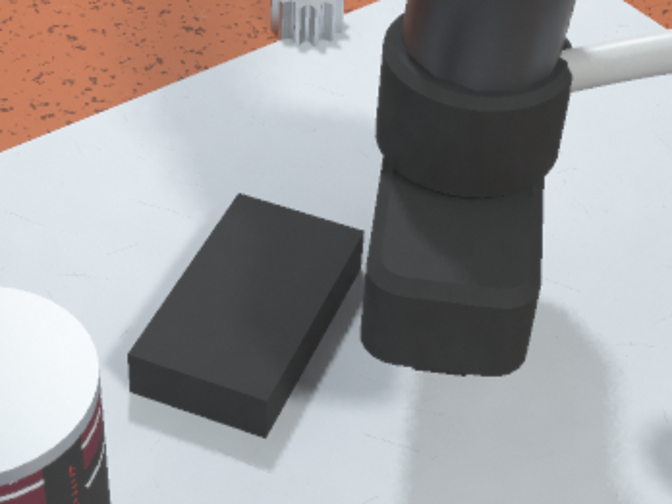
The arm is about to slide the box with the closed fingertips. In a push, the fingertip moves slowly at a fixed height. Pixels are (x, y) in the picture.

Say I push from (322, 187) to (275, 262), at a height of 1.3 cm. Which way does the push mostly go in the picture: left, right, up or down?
down

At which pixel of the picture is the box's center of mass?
(251, 308)

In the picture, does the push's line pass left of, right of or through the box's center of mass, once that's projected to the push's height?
Through it

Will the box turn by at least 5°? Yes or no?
No
